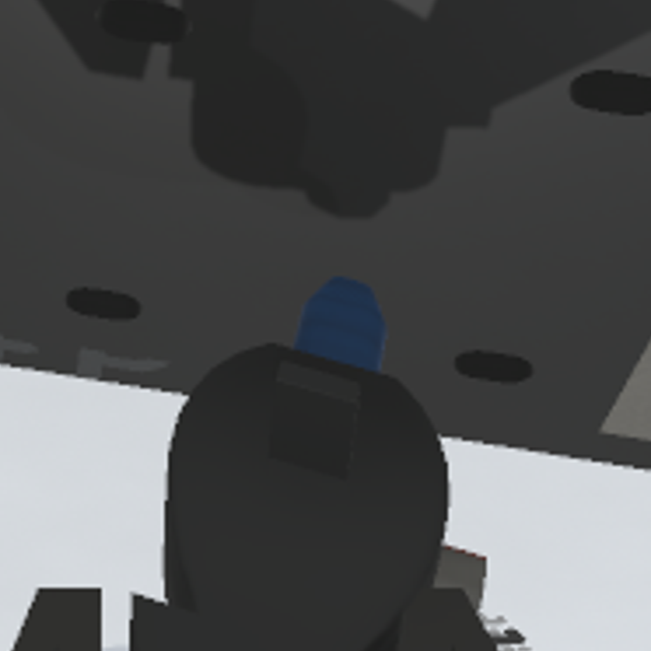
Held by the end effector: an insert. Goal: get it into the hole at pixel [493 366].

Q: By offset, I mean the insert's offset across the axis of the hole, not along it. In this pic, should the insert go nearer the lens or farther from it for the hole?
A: Farther

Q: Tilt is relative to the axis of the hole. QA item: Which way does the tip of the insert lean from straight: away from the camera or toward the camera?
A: The tip leans 8° away from the camera.

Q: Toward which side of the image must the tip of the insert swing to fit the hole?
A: Left

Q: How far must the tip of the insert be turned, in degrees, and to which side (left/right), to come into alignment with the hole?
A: 9 degrees, left

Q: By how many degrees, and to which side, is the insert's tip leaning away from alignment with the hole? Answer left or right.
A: 9 degrees, right

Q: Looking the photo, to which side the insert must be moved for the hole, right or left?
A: Right
